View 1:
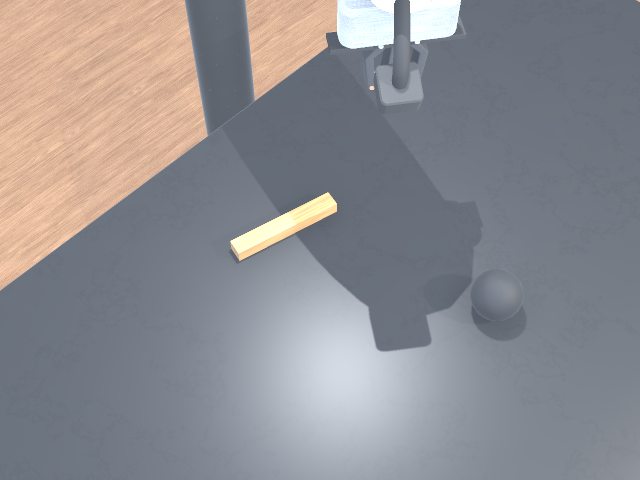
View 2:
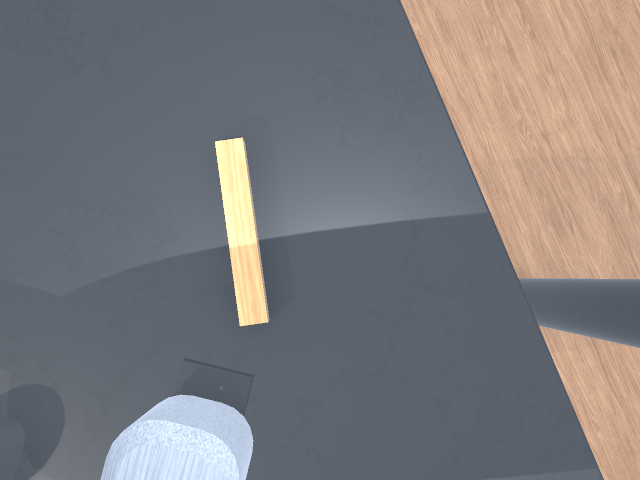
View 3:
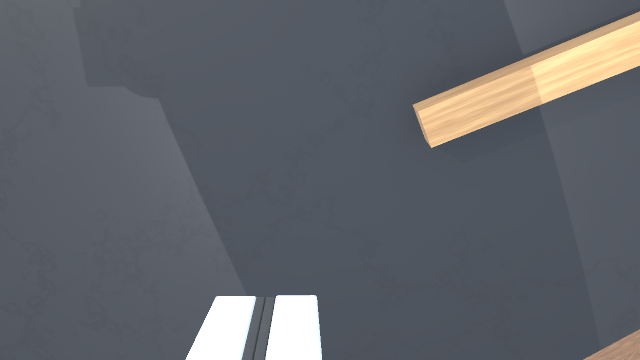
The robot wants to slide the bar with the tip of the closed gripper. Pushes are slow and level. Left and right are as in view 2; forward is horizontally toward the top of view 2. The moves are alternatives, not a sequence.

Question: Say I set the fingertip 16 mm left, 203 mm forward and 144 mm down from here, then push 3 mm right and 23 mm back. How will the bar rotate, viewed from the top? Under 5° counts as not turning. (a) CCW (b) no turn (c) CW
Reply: b

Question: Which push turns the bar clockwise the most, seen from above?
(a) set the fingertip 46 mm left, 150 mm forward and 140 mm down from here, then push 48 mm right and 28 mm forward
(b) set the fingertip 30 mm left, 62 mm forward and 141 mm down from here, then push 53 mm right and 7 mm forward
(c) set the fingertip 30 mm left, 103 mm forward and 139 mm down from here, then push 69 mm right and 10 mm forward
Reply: (a)

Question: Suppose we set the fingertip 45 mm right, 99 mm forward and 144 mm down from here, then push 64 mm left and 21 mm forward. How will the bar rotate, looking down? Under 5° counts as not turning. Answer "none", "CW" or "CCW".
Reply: CW

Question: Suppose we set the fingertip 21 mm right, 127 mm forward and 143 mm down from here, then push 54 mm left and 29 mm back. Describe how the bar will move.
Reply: It slides, and turns clockwise by about 25° (seen from above).

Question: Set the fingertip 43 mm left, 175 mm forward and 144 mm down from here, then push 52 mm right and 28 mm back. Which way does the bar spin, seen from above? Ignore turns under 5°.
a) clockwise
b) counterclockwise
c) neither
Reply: a

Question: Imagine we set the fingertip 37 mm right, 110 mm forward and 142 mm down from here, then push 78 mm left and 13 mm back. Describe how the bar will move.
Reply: It slides, and turns clockwise by about 45° (seen from above).
